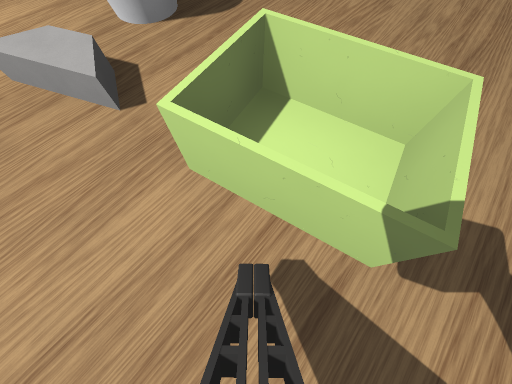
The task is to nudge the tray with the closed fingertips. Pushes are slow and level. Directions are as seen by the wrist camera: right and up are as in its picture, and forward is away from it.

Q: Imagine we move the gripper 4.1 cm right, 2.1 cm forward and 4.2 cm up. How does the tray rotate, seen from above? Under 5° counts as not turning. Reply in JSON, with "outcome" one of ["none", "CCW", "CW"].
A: {"outcome": "CCW"}
